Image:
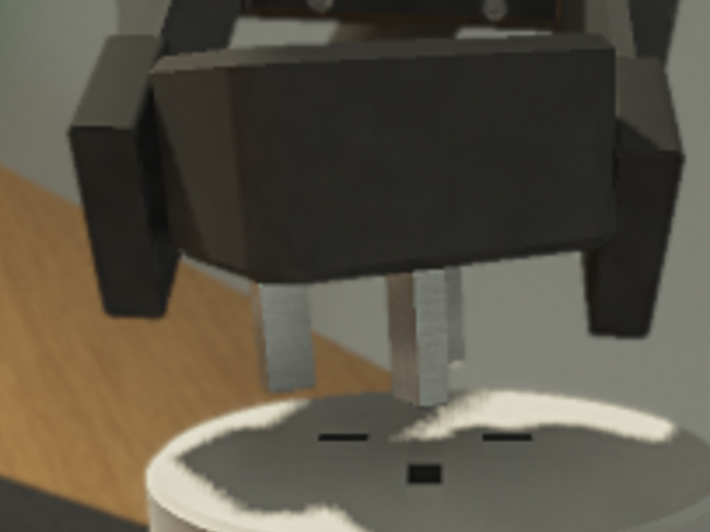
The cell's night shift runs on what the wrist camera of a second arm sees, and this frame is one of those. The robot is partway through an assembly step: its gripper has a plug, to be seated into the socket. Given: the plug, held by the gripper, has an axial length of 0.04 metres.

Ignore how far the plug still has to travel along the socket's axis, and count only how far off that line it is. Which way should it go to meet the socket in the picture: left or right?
Right

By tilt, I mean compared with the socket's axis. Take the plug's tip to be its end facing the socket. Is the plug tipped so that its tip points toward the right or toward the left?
Its tip points toward the right.

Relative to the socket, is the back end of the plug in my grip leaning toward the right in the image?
No

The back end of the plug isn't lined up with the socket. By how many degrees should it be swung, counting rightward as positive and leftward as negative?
+2.7°

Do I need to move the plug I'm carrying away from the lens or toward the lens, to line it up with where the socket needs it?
I need to move it toward the lens.
